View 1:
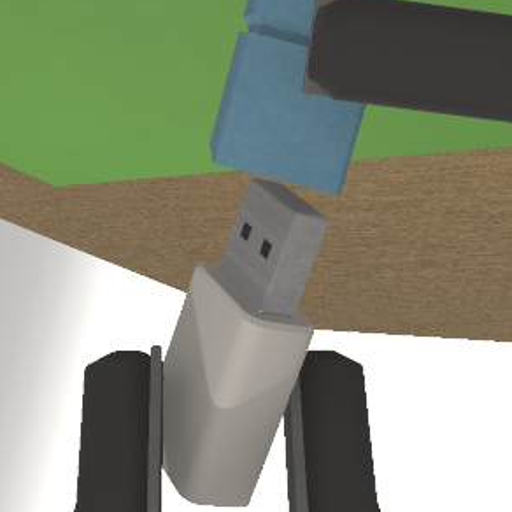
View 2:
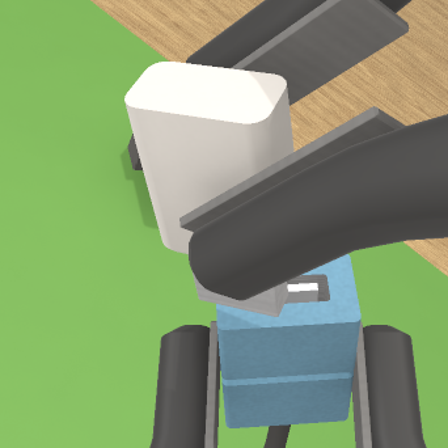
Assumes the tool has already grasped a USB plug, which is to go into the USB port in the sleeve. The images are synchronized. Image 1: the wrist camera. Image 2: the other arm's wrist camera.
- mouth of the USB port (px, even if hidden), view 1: (270, 166)
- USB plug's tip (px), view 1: (289, 197)
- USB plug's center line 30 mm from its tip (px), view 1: (205, 429)
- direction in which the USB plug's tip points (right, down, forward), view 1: [0.31, -0.92, -0.24]
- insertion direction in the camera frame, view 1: [0.25, -0.96, -0.15]
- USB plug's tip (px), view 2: (243, 297)
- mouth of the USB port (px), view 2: (285, 289)
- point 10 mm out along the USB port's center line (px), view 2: (286, 244)
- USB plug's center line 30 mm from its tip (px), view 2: (211, 126)
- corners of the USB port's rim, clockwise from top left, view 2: (242, 278), (326, 273), (330, 300), (243, 306)
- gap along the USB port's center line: 3 mm
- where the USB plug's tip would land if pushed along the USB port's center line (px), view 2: (244, 312)
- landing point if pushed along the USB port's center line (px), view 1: (297, 168)
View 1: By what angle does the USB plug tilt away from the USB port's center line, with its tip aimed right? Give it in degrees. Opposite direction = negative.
4
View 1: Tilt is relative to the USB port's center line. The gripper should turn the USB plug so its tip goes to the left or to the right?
So the tip goes to the left.
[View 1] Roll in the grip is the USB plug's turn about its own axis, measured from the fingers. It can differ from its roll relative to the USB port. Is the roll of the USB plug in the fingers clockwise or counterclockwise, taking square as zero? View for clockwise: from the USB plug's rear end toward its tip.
clockwise
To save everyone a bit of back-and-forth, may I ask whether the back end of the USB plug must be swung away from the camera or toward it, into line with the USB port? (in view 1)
Toward
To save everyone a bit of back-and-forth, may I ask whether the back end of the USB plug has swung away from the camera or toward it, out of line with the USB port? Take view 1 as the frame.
Away
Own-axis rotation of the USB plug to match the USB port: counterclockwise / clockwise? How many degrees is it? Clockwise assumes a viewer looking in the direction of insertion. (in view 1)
counterclockwise, 24 degrees
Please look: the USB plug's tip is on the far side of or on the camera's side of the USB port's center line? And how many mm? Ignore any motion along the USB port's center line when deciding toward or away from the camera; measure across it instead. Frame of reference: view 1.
far side, 7 mm
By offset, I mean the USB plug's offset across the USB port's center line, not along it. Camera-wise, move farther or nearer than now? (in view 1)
Nearer
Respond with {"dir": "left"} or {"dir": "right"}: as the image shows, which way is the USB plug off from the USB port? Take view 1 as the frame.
{"dir": "right"}
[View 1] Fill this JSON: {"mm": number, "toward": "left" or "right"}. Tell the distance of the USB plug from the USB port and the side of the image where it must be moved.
{"mm": 3, "toward": "left"}
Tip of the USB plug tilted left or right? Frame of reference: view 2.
Right
